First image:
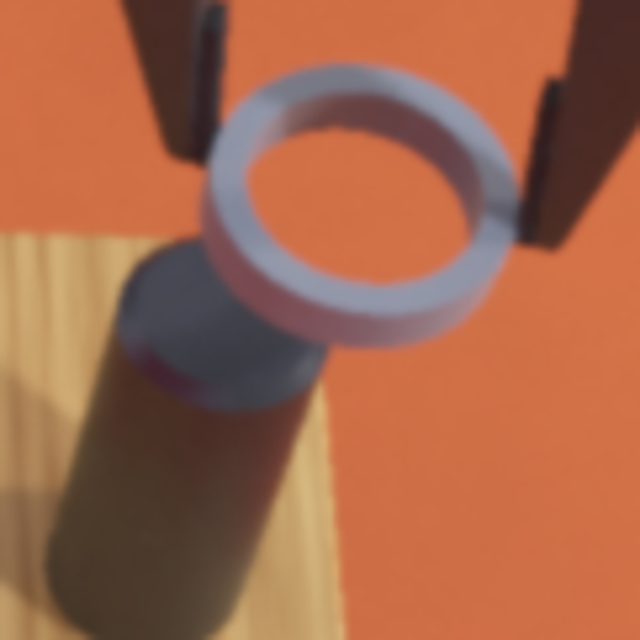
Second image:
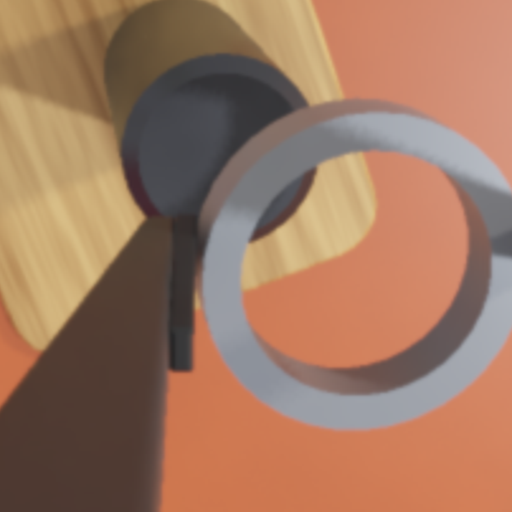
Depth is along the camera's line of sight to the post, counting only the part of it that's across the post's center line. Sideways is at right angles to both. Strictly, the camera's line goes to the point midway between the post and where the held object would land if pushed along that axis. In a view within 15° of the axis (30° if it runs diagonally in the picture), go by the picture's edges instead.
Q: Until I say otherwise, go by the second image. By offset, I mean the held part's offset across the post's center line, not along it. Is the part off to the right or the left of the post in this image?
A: The right
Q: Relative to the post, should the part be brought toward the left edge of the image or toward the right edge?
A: It should be brought toward the left edge.
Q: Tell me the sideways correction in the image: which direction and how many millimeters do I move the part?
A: Left, 6.3 mm
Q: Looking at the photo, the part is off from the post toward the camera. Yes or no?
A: No
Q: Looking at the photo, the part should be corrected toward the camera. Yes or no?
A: Yes
